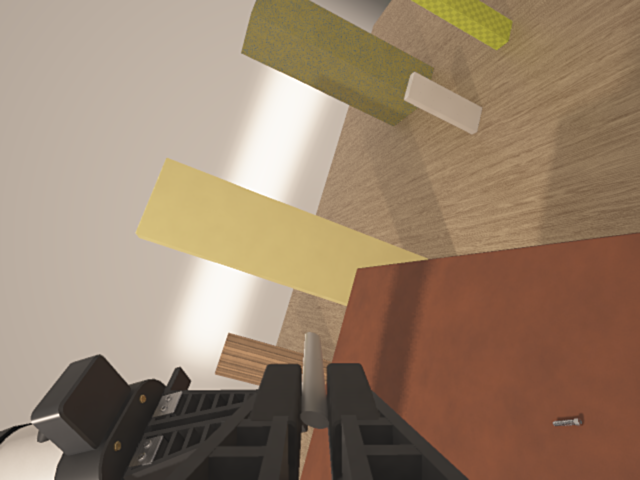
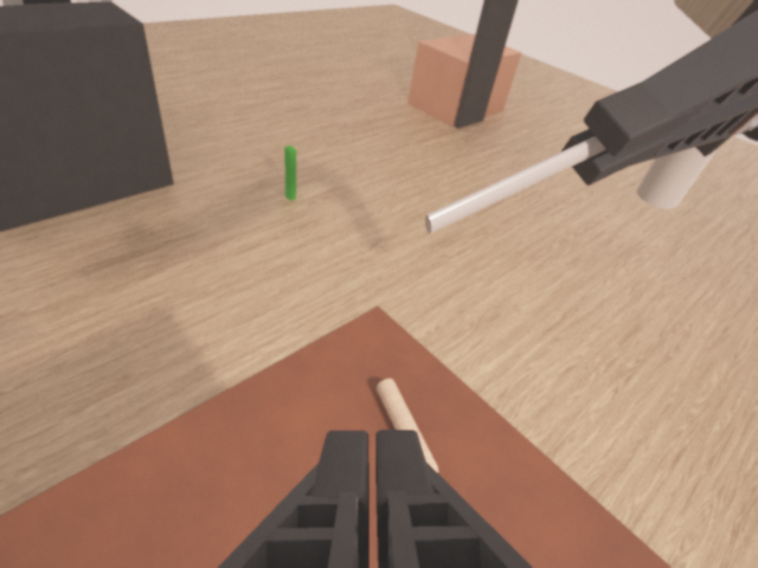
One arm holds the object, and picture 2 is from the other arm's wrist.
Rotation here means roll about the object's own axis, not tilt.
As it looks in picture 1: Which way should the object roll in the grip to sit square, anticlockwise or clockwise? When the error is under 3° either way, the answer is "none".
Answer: Anticlockwise
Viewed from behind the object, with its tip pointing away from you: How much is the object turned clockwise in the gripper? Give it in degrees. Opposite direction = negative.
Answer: 21
